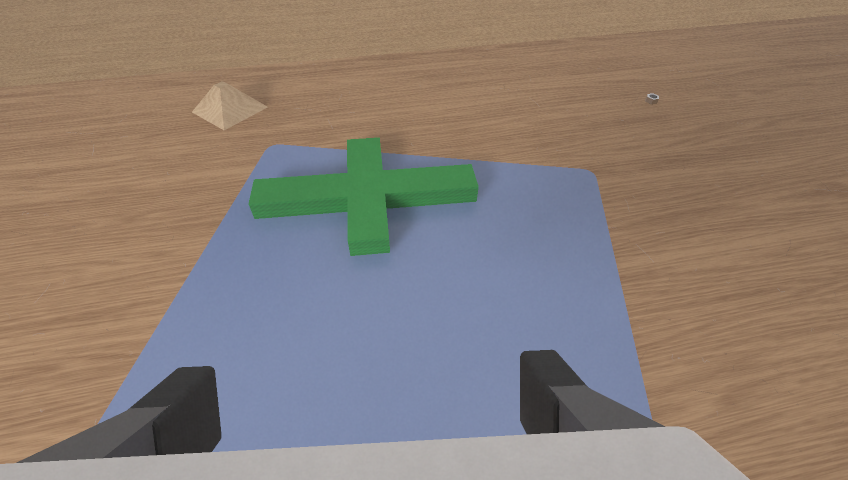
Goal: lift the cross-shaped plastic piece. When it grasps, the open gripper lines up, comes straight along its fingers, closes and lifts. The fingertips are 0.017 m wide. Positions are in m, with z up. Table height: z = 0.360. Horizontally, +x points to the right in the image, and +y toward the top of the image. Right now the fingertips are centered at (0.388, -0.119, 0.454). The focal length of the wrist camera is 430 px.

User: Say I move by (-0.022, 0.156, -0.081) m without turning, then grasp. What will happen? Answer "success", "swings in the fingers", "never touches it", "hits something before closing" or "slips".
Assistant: success
